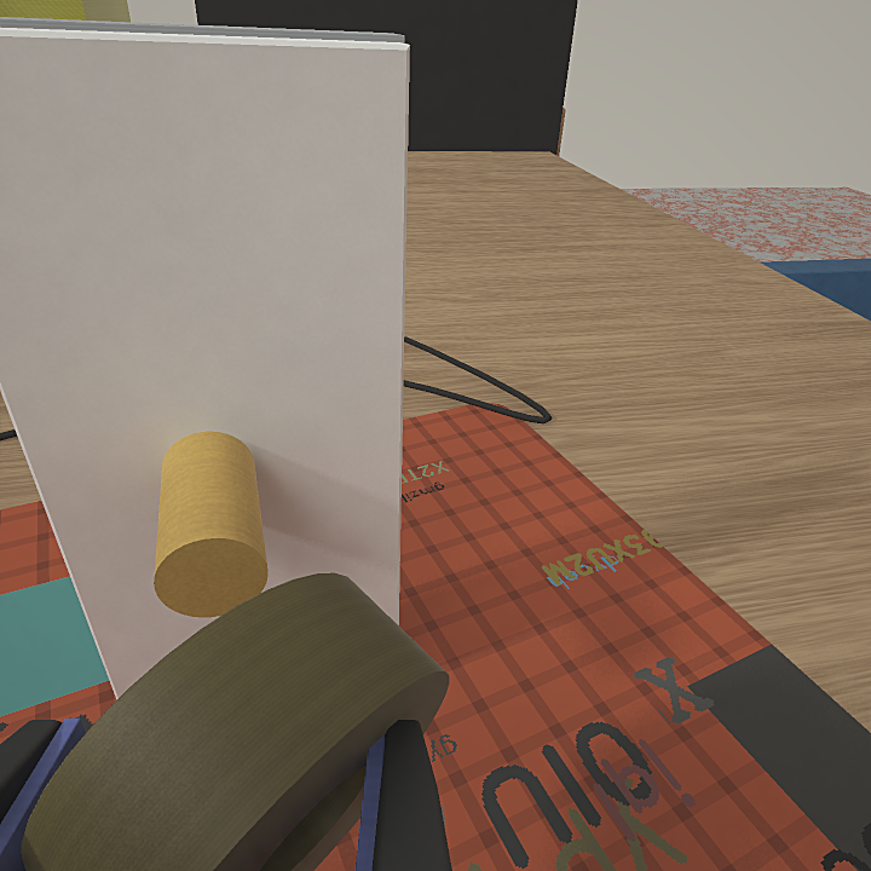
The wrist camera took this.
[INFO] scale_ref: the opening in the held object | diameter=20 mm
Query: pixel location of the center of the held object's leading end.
(220, 716)
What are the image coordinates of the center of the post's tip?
(212, 579)
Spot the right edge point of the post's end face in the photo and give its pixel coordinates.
(268, 574)
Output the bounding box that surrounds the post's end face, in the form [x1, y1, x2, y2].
[154, 538, 268, 617]
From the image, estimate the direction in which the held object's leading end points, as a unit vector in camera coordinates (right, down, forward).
[-0.72, -0.56, 0.40]
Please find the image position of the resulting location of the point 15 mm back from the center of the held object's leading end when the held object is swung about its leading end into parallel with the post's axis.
(224, 827)
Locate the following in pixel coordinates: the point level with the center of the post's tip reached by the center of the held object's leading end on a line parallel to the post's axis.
(216, 591)
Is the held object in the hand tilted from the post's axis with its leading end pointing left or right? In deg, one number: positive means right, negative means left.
-32.1
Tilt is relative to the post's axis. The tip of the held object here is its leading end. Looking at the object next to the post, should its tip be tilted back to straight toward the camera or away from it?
Its tip should be tilted back away from the camera.
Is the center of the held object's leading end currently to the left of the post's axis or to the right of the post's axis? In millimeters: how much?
right, 0.6 mm
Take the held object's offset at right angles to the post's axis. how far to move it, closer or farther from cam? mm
closer, 2.8 mm
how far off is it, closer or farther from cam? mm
farther, 2.8 mm
